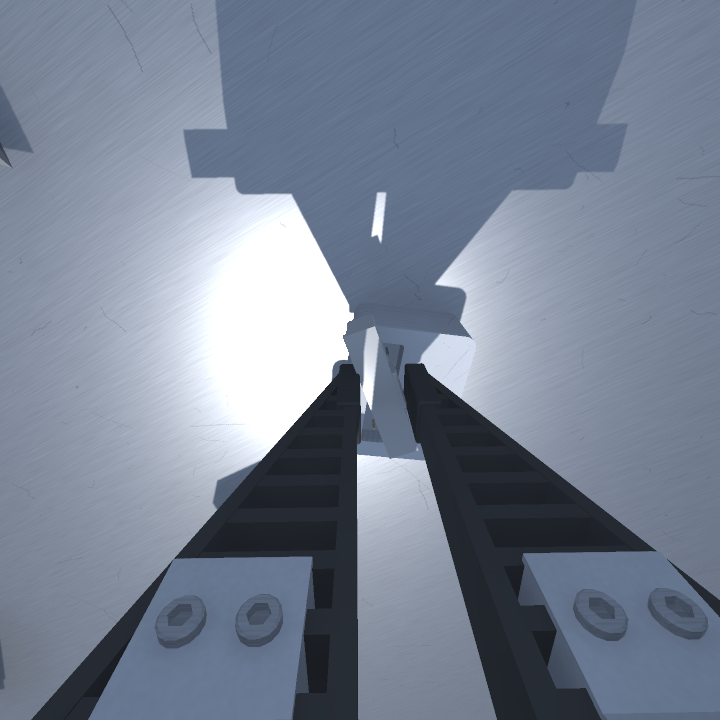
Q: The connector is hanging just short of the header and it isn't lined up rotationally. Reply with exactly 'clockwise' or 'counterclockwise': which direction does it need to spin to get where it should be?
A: clockwise
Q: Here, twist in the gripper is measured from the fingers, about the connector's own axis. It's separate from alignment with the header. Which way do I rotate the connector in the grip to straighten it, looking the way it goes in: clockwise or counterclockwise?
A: clockwise
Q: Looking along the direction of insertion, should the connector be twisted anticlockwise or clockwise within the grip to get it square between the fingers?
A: clockwise
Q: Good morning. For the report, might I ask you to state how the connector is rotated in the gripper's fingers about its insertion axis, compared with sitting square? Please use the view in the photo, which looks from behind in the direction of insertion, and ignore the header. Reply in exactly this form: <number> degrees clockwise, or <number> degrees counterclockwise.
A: 19 degrees counterclockwise
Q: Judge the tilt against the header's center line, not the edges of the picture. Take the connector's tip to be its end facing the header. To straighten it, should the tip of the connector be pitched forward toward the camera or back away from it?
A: The tip should be pitched forward toward the camera.
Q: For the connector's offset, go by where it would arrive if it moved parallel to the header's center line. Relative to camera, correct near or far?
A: Far
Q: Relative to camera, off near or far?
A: Near
